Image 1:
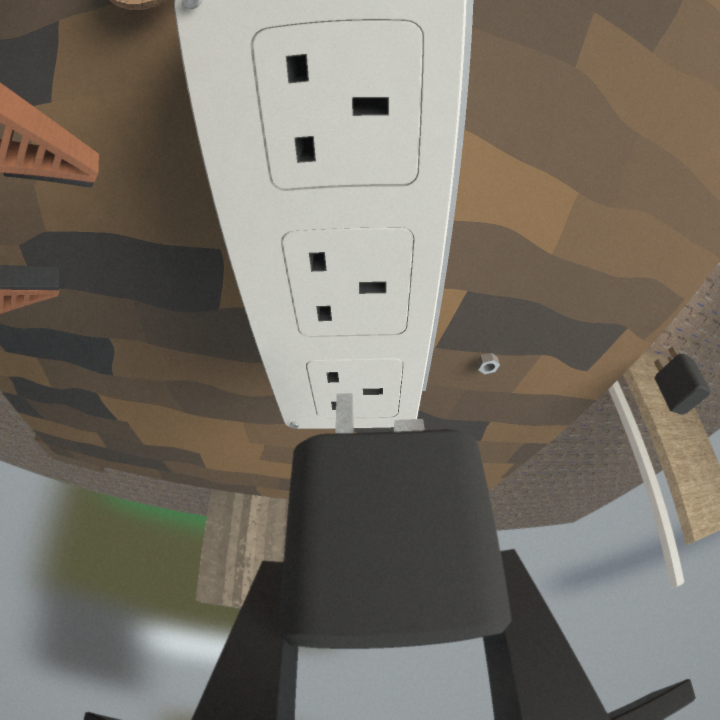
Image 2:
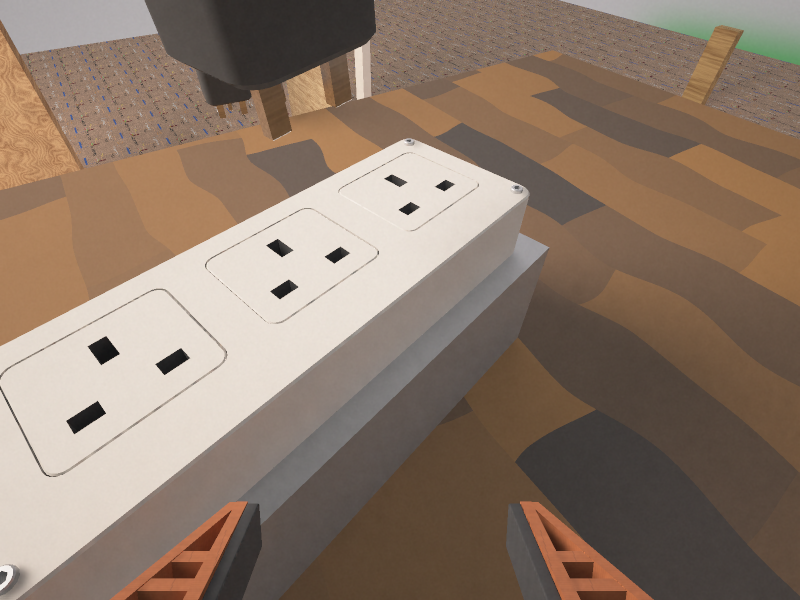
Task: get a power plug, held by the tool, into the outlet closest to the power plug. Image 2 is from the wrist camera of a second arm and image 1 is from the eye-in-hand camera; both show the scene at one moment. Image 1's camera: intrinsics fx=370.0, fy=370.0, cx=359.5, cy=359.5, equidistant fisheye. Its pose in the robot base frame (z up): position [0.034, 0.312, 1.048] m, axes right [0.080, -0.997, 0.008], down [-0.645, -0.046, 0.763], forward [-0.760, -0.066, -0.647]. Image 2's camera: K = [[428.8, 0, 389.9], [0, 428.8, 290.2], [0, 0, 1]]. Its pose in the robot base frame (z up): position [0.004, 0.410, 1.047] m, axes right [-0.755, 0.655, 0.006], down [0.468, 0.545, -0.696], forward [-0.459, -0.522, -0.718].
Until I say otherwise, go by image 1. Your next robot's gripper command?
Tilt the power plug's tail end 4.9 degrees farther from the camera, pivoting on its tip. Shift the power plug 8.7 mm left and 13.5 mm closer to the camera. Then push it straight in.
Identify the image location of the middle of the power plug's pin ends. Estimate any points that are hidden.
(381, 423)
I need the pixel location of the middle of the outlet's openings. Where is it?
(349, 288)
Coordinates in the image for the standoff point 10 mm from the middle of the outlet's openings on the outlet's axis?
(349, 308)
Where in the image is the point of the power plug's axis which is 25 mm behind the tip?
(386, 506)
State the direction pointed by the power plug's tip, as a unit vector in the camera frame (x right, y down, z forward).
[-0.01, -0.70, 0.71]
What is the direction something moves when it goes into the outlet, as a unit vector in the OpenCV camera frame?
[-0.01, -0.76, 0.65]
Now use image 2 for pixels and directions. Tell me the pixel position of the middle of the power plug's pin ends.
(288, 108)
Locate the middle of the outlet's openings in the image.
(293, 257)
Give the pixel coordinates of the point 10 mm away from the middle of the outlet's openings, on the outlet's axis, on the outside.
(288, 234)
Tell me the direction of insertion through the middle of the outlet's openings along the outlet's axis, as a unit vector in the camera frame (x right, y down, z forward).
[-0.01, 0.70, 0.72]
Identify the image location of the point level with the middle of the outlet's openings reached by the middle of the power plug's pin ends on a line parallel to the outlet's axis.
(308, 228)
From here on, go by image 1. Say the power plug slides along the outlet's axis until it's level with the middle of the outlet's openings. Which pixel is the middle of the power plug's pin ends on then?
(376, 317)
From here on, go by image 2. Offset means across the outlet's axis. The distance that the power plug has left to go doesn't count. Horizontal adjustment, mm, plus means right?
-6.8 mm
